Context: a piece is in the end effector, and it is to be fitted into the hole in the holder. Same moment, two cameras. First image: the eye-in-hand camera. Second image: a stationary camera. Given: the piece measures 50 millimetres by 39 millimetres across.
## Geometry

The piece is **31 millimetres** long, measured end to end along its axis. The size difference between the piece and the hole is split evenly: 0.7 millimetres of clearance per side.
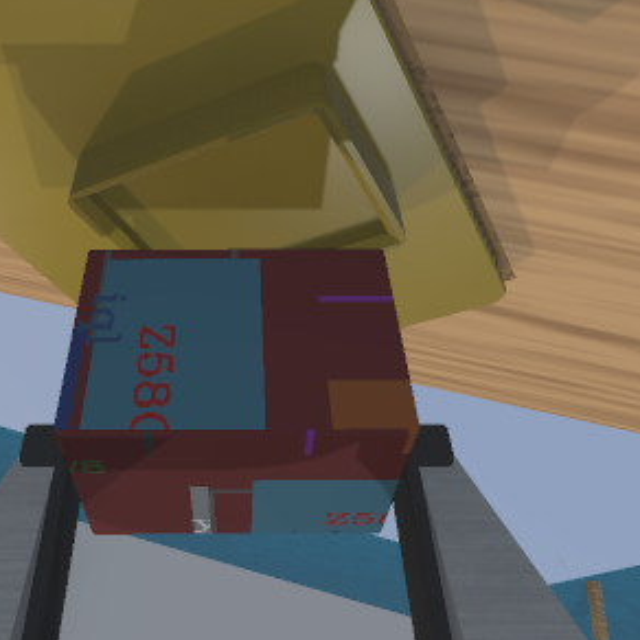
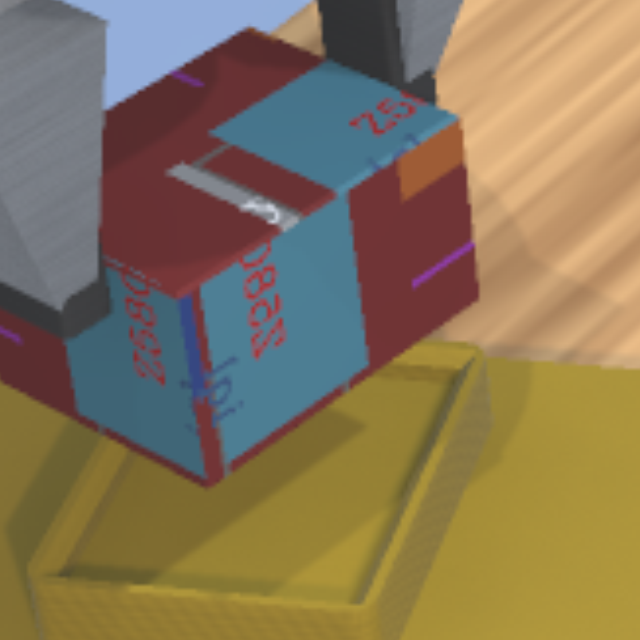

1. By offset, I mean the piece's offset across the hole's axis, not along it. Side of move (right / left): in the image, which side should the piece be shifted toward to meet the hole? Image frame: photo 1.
Right
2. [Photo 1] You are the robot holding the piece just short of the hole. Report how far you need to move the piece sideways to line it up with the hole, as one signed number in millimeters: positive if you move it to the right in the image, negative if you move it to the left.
+1 mm
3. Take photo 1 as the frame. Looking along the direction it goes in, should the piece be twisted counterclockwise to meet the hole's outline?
Yes.
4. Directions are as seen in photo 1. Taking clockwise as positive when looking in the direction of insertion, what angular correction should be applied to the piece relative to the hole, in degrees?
-27°
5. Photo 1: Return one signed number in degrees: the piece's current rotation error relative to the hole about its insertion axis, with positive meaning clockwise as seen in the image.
27
